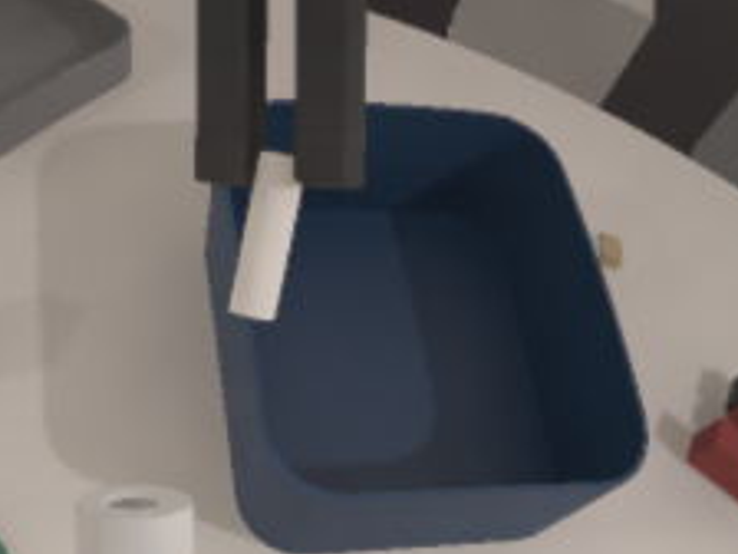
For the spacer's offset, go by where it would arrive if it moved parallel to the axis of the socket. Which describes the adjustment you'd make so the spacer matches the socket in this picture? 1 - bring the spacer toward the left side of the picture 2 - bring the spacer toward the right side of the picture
1
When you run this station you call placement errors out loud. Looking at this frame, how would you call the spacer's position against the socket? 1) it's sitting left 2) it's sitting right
2
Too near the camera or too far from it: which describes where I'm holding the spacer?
Too far from it.
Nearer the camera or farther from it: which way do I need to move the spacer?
Nearer the camera.
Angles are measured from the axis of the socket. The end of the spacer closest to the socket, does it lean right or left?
It leans left.
